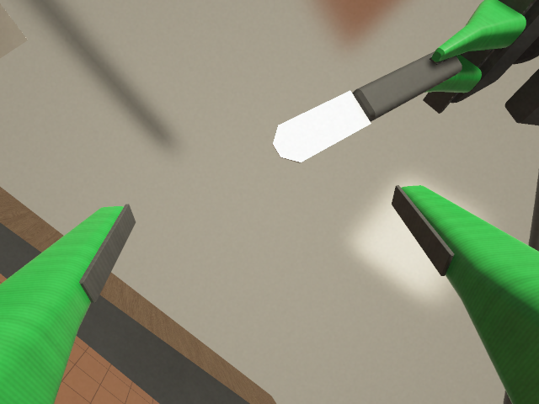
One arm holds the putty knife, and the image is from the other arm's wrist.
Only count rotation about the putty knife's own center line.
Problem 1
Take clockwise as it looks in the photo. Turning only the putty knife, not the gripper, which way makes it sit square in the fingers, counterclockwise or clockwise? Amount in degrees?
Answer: 19° counterclockwise
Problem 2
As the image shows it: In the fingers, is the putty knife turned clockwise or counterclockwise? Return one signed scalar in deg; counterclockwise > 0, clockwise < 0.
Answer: -19
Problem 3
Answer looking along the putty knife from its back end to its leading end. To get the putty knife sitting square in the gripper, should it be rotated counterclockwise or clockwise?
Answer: clockwise
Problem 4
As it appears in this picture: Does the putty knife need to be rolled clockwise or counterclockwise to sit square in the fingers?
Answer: counterclockwise
